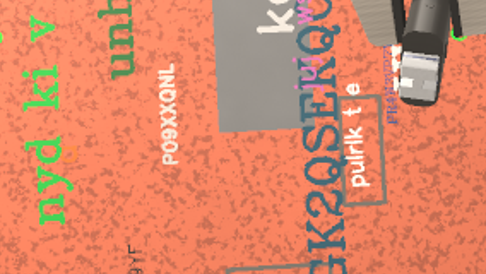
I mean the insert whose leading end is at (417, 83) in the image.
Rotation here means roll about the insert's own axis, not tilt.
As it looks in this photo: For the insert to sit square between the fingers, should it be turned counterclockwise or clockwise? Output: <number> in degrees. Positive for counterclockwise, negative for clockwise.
16
